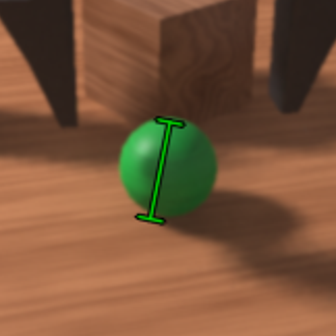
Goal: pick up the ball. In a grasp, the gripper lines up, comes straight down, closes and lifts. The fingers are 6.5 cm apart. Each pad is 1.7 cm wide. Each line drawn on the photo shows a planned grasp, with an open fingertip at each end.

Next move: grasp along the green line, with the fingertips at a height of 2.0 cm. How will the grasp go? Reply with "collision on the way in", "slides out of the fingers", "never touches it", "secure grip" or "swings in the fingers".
secure grip
